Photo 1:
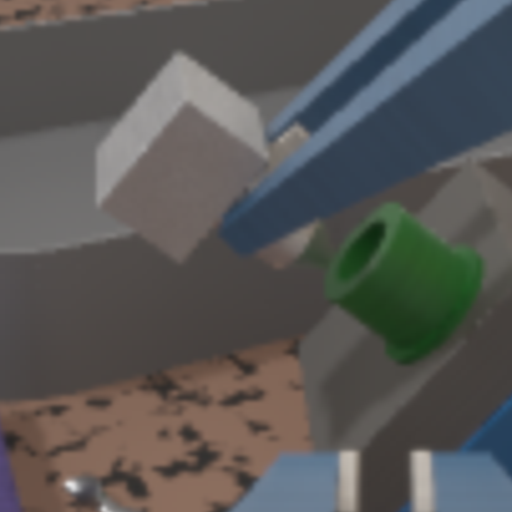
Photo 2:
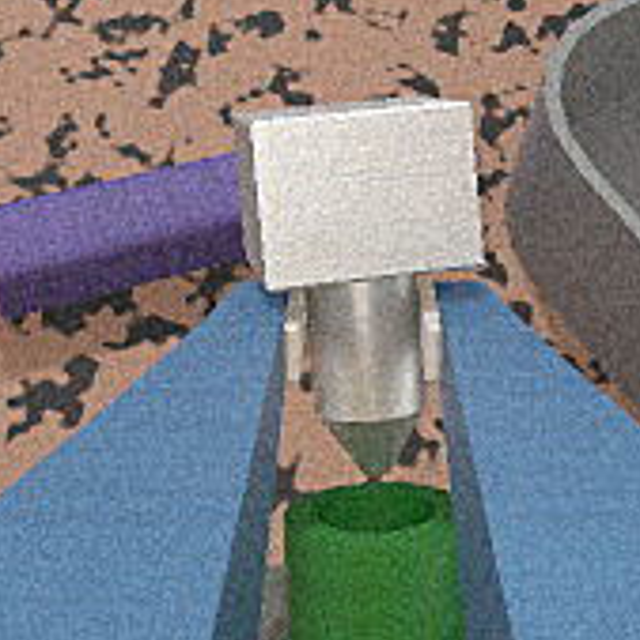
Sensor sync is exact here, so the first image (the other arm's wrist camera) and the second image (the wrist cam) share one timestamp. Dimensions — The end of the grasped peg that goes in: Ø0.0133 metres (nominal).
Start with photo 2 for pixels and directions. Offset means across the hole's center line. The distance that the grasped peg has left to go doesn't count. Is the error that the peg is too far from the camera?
Yes
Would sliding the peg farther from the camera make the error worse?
Yes
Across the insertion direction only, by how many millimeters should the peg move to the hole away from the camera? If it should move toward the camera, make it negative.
-5.8 mm
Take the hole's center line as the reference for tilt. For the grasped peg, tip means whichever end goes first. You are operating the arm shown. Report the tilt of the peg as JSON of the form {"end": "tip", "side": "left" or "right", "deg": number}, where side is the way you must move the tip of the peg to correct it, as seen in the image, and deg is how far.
{"end": "tip", "side": "left", "deg": 3}
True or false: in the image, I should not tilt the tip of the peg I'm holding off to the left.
False
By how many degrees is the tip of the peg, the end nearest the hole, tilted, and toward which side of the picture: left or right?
3° to the right
